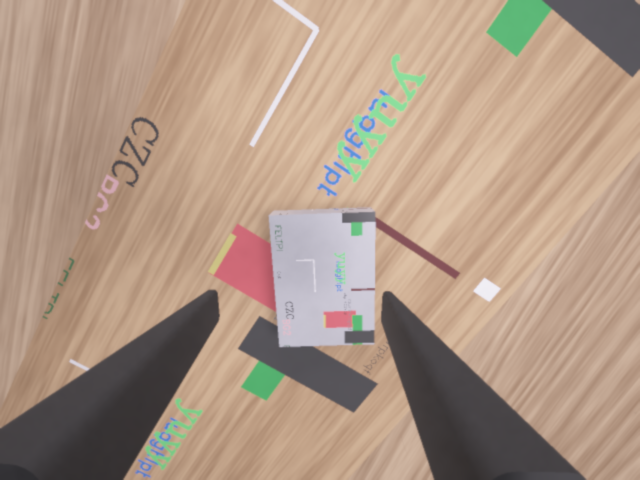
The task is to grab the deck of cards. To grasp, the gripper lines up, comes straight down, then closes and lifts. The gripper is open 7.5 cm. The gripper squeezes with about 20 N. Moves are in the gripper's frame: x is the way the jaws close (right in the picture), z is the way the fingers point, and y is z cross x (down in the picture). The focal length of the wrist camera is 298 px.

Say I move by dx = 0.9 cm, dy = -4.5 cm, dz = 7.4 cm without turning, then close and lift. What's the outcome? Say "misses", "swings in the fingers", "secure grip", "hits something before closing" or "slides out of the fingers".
misses
